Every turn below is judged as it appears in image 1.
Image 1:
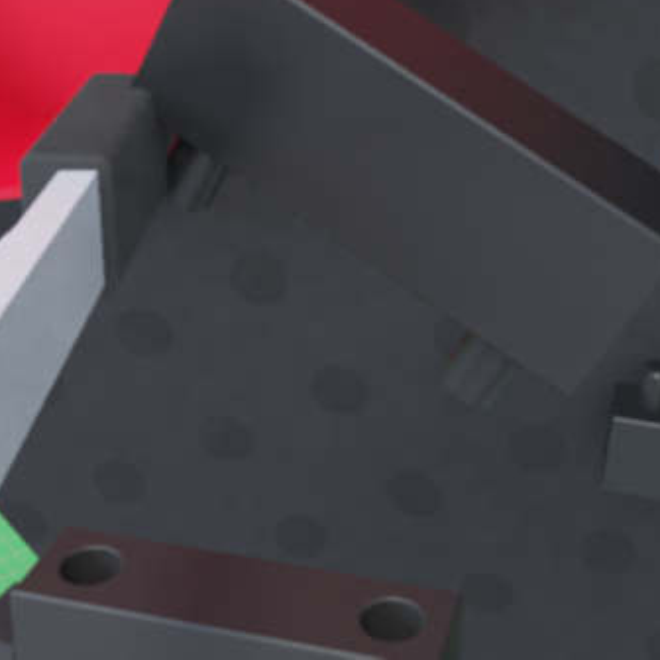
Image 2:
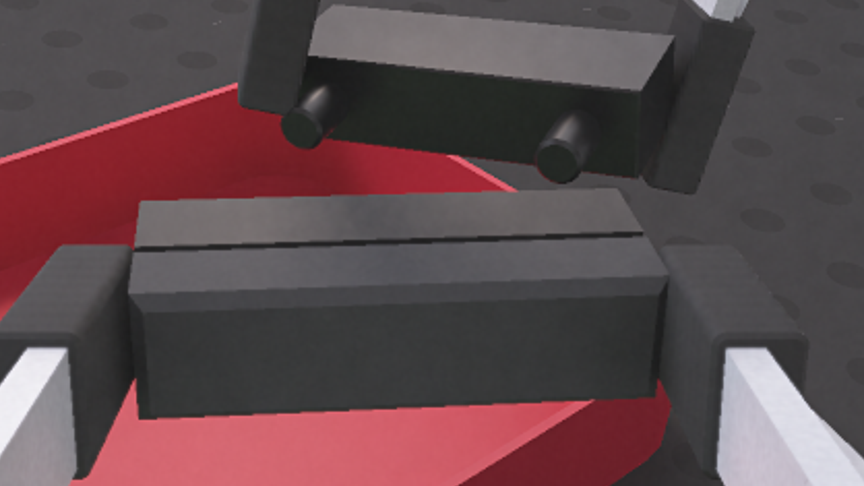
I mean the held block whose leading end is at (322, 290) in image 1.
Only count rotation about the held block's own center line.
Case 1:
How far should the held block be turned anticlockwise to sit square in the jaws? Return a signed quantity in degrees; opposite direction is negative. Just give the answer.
+20
